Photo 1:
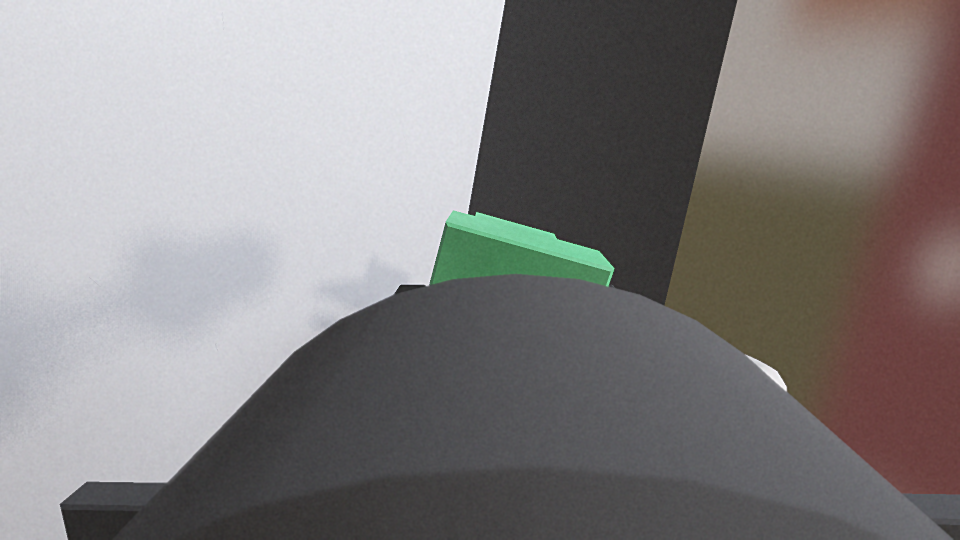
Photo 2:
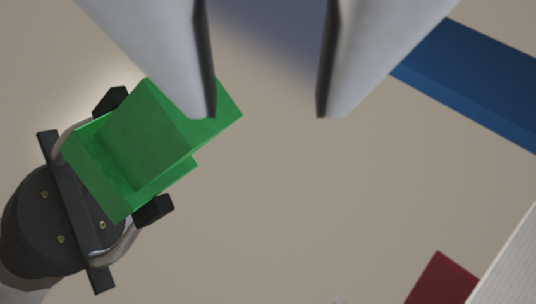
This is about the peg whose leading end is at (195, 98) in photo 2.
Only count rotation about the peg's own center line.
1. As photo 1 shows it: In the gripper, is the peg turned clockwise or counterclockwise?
Clockwise
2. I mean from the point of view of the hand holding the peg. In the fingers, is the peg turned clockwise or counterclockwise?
Clockwise
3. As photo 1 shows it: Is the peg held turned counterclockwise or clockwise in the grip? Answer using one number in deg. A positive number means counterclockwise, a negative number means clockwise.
-16
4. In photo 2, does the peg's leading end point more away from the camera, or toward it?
Toward
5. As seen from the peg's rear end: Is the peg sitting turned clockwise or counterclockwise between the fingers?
Clockwise
